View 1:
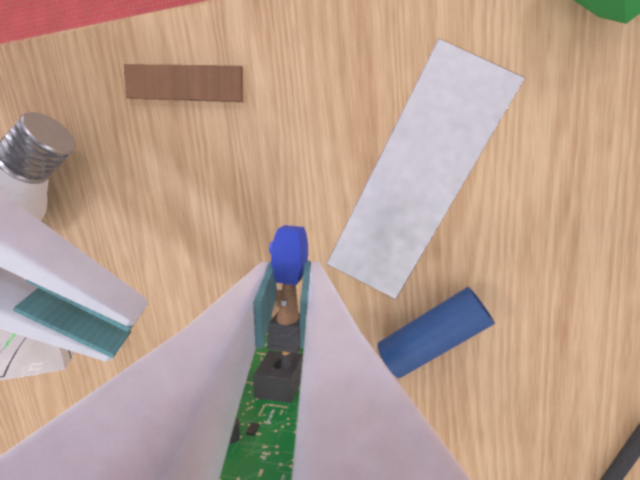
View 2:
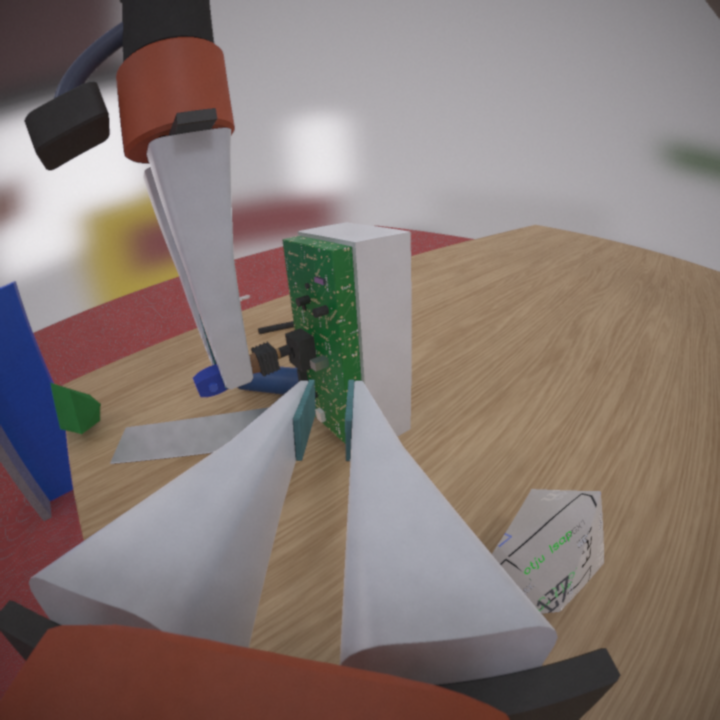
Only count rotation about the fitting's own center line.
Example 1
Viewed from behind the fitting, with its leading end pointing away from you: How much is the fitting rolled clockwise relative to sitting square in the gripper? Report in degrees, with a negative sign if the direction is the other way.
12.0

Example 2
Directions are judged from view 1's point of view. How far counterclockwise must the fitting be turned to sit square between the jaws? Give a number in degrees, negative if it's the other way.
12.0
